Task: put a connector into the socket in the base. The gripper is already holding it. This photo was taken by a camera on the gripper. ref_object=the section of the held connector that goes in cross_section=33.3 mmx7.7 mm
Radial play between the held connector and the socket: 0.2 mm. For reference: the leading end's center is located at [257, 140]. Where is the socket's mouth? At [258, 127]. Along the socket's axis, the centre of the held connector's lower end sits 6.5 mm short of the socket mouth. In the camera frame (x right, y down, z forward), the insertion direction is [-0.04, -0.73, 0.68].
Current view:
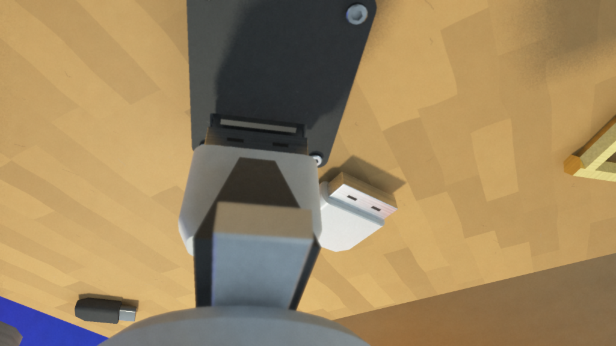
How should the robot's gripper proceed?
It's lined up and straight, so push it straight in.

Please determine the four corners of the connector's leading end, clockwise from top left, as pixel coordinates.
[207, 125], [307, 137], [303, 153], [207, 142]

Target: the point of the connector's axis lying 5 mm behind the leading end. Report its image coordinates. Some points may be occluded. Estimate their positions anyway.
[257, 150]

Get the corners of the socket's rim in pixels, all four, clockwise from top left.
[210, 112], [307, 124], [303, 141], [209, 130]

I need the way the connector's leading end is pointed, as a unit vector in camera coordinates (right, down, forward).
[-0.04, -0.73, 0.68]

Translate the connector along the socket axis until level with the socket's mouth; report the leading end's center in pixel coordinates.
[258, 127]

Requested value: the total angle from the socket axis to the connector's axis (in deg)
0°
